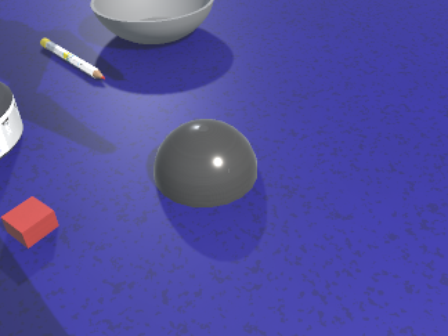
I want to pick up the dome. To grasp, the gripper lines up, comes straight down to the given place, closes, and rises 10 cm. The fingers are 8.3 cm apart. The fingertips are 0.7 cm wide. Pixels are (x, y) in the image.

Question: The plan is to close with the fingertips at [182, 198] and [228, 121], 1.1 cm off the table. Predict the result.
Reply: It's held firmly, and lifts cleanly.
